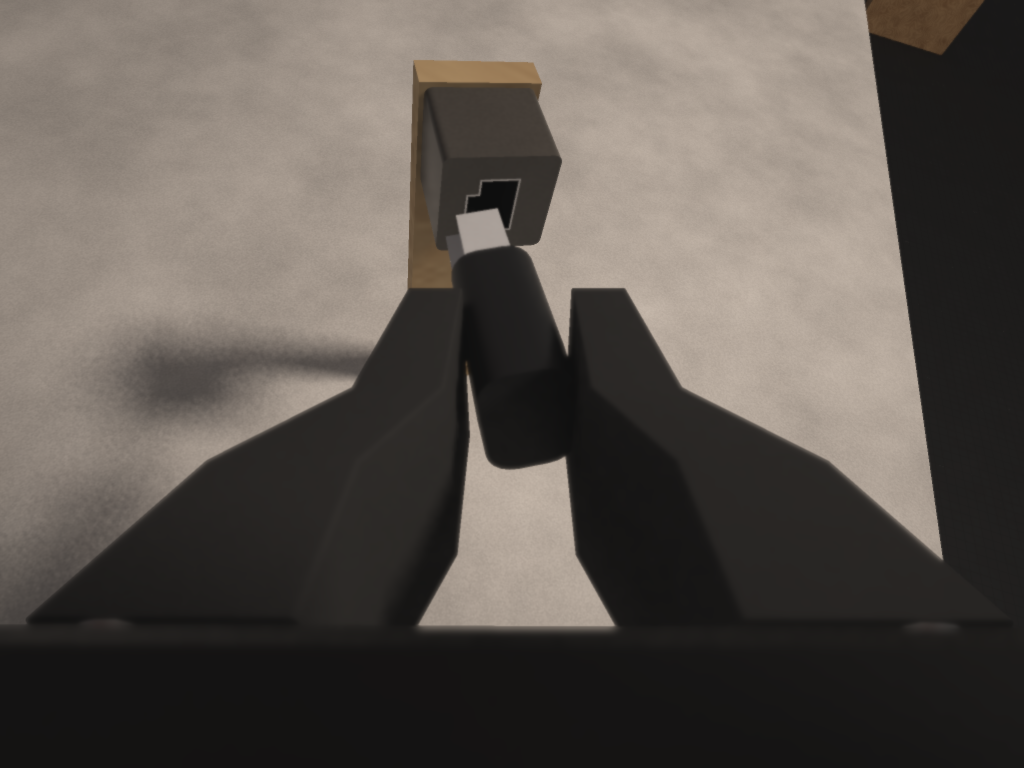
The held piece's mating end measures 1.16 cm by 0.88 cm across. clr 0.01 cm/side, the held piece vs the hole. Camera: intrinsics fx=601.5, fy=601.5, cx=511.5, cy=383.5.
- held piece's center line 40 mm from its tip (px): (528, 417)
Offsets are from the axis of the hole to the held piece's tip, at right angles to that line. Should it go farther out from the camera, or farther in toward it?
Farther out from the camera, 8 mm.
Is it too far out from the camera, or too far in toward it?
Too far in toward the camera, 8 mm.
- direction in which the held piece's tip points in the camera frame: [-0.17, -0.67, 0.72]
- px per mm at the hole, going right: 5.4
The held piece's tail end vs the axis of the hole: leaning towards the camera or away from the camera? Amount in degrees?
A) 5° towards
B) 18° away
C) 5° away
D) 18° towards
D
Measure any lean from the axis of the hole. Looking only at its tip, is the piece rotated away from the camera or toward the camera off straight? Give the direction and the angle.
Away from the camera, 18°
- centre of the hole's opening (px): (496, 206)
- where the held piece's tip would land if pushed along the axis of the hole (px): (463, 180)
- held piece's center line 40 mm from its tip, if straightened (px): (544, 467)
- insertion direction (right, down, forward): [-0.23, -0.85, 0.48]
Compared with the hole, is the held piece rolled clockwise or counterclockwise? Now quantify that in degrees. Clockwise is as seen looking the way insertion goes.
counterclockwise, 11°
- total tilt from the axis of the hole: 18°
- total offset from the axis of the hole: 9 mm
